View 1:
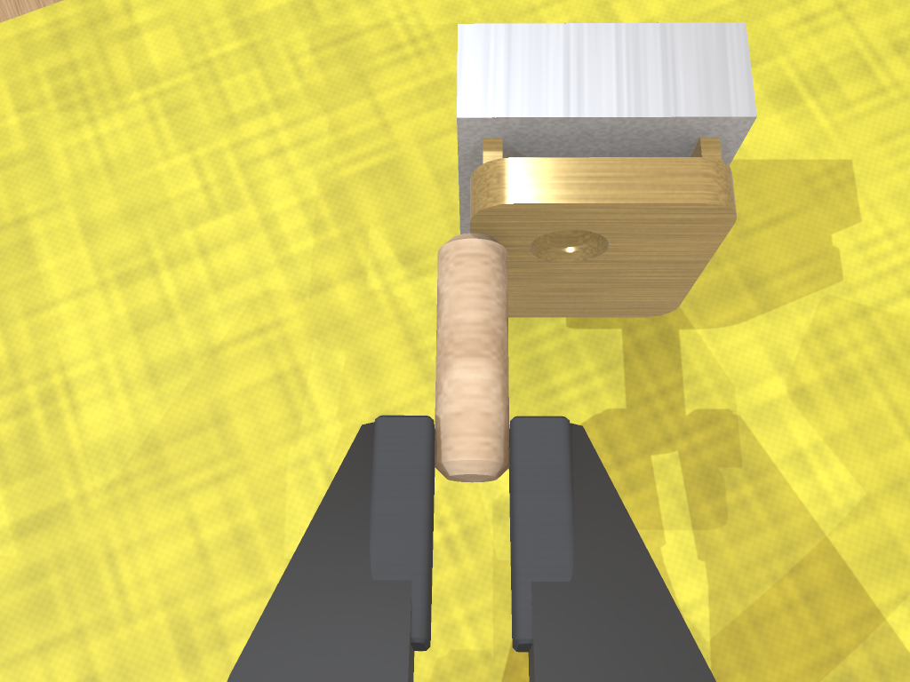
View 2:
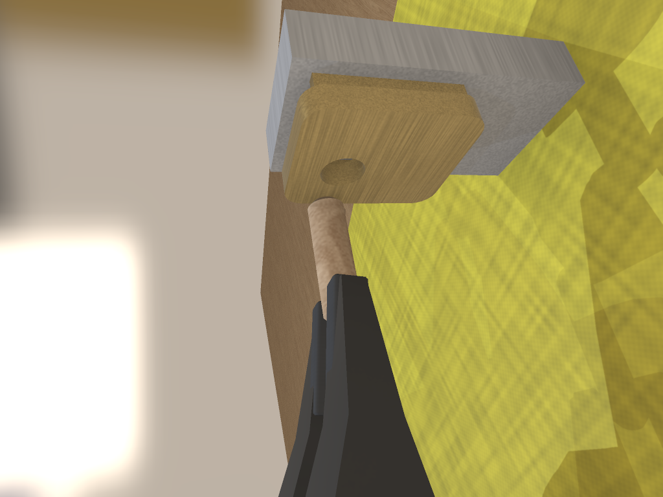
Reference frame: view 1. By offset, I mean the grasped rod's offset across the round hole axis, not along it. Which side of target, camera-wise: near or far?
Near.
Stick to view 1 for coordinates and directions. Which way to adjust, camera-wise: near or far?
Far.
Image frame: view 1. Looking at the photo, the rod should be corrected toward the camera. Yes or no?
No
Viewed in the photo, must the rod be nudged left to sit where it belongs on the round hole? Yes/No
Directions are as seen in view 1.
No
